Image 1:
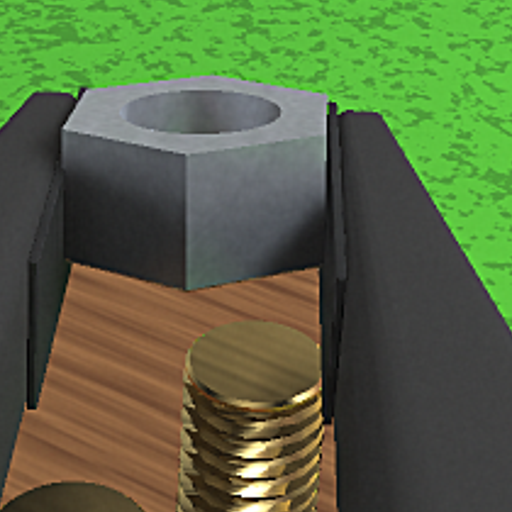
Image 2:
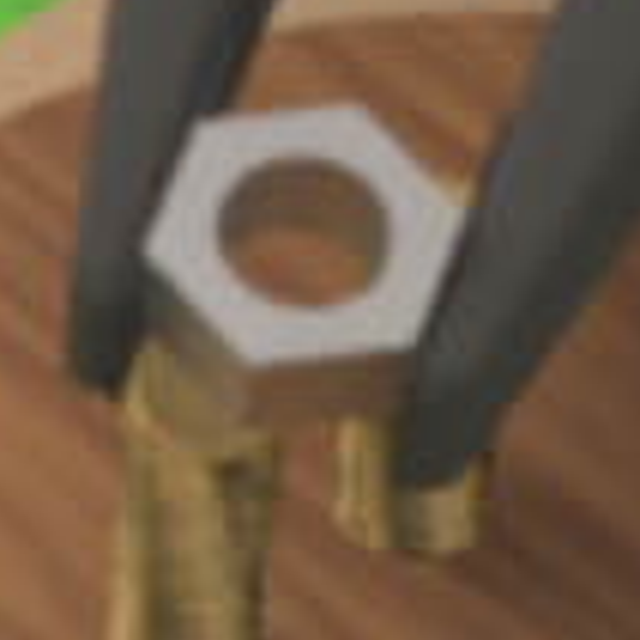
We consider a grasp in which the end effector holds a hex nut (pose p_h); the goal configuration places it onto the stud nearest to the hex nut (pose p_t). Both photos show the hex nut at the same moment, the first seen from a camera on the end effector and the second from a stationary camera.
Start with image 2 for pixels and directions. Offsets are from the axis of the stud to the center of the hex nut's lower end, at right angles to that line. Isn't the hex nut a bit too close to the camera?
Yes
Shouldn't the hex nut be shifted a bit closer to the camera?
No
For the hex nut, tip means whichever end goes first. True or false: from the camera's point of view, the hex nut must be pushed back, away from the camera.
True
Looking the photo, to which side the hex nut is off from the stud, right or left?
Right
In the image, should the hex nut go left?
Yes
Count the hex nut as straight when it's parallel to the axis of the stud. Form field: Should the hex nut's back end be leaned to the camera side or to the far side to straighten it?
The back end should be leaned 11° to the far side.
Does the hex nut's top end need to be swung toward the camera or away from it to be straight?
The top end needs to be swung away from the camera.
